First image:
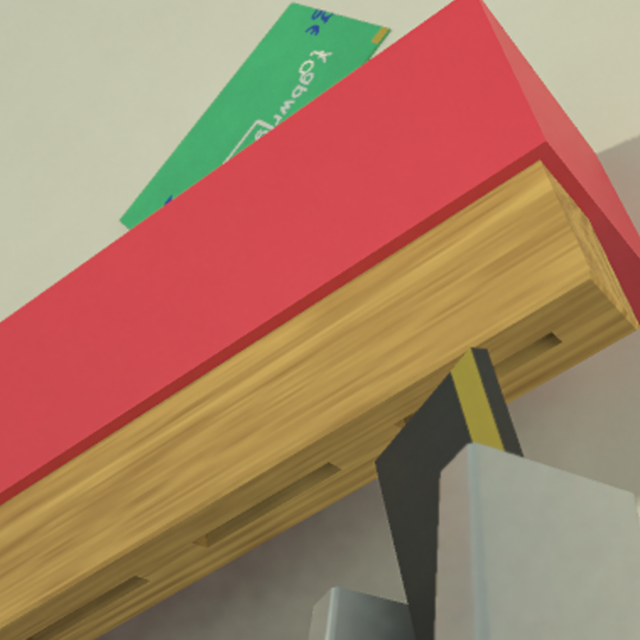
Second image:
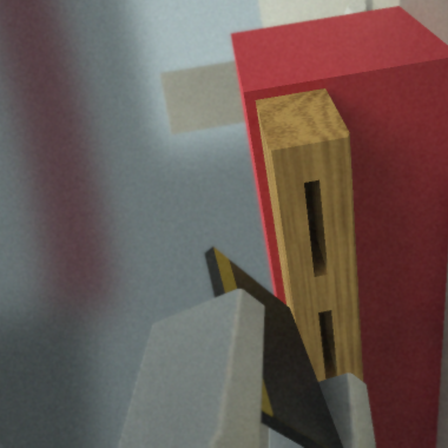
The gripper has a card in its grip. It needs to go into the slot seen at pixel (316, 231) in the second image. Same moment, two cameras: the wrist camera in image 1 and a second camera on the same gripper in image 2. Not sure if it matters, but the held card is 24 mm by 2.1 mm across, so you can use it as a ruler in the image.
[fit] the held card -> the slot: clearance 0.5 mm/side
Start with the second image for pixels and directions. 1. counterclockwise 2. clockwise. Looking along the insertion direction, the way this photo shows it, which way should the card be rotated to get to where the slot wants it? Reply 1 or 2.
2
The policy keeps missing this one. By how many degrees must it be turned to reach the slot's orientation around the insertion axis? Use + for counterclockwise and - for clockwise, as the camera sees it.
-30°
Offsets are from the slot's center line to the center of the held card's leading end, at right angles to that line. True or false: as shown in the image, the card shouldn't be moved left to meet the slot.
True
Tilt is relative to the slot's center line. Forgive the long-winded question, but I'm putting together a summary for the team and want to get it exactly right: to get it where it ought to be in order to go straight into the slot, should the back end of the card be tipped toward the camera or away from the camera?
Toward
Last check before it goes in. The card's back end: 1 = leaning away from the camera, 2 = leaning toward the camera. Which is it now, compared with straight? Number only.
1
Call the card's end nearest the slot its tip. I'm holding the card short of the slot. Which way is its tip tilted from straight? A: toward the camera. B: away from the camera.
A
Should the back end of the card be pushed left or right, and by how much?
Left, 7°
